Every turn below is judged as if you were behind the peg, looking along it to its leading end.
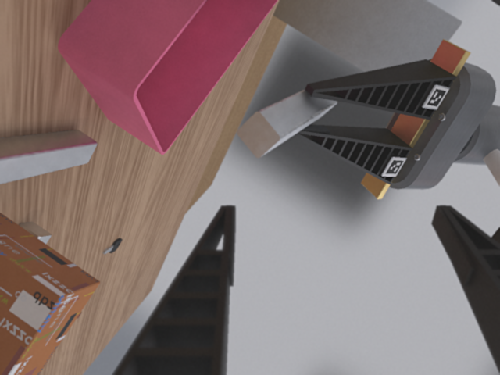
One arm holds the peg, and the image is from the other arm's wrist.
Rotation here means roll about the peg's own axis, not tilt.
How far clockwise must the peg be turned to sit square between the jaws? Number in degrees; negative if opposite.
23.2
